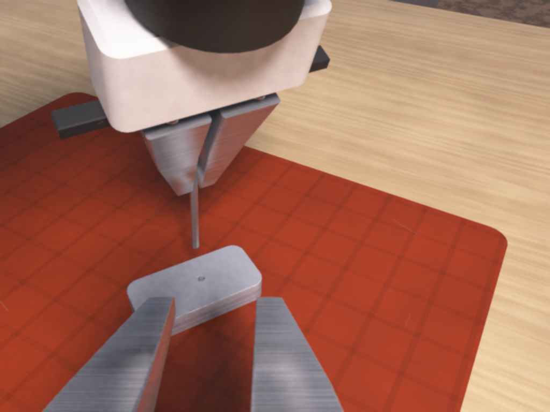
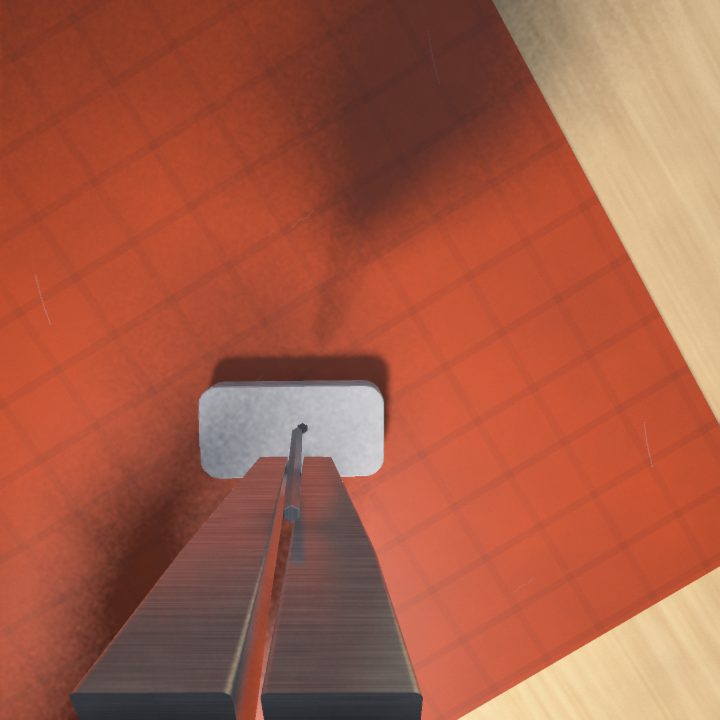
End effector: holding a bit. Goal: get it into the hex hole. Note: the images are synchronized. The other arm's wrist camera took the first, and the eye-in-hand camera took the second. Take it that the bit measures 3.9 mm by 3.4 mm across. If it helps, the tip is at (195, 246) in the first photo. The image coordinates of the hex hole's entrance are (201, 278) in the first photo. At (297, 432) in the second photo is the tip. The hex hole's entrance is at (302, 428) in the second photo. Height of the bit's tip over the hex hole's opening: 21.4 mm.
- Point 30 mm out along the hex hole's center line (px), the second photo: (295, 450)
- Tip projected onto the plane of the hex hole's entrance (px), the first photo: (198, 274)
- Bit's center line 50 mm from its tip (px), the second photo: (293, 480)

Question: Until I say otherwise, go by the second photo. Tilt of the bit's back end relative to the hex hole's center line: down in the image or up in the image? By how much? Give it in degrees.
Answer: 0°
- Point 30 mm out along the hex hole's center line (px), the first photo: (197, 238)
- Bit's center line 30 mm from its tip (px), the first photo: (194, 202)

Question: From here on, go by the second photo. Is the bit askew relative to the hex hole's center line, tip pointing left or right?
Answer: Left

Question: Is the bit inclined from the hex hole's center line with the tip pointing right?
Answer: No

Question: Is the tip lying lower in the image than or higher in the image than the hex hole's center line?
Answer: Higher

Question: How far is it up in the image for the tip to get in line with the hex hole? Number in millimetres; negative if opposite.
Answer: -3.6
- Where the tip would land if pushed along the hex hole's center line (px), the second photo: (301, 419)

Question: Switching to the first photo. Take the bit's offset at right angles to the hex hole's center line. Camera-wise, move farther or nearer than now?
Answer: Nearer

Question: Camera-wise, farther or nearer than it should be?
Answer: Farther

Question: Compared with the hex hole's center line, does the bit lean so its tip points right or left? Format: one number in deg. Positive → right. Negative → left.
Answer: -3

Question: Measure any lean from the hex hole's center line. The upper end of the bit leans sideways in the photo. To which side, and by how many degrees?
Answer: Right, 3°
